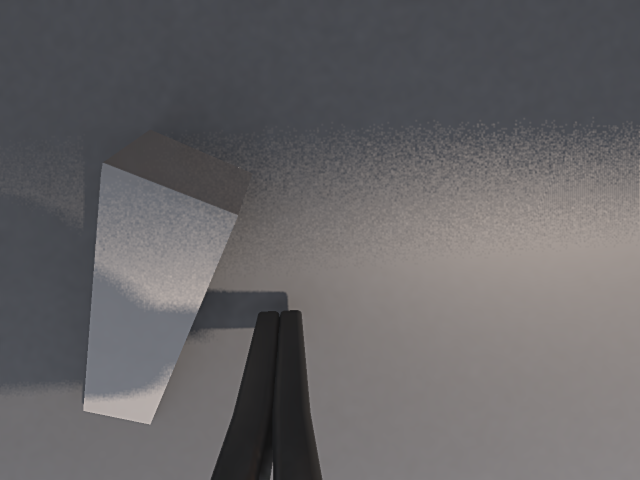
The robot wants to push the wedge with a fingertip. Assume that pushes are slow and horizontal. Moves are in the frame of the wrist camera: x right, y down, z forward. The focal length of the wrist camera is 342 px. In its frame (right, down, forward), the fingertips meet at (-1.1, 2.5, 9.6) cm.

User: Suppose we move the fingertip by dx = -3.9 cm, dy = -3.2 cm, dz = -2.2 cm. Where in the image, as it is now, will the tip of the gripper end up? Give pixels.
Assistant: (88, 210)

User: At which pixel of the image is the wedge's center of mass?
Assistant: (152, 298)

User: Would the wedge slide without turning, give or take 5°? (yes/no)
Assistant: no
